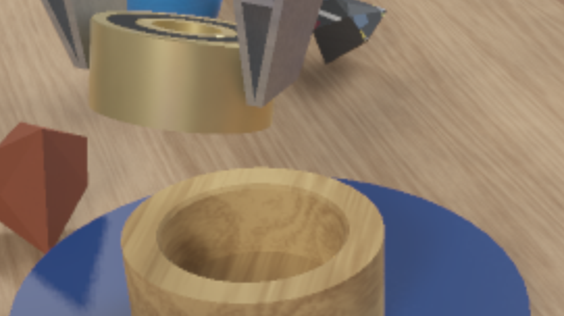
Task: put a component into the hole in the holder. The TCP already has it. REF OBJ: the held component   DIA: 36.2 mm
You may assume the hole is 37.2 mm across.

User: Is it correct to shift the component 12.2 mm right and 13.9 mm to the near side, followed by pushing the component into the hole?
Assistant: Not yet. Swing the component's upper end 9° left and 14° to the near side, pivoting on its leading end. Then make that move, and push it straight in.
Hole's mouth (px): (253, 229)
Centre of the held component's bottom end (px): (181, 112)
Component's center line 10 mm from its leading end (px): (184, 61)
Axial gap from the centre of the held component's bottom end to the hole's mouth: 19.7 mm
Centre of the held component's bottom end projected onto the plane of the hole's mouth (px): (190, 200)
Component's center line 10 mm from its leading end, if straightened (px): (176, 64)
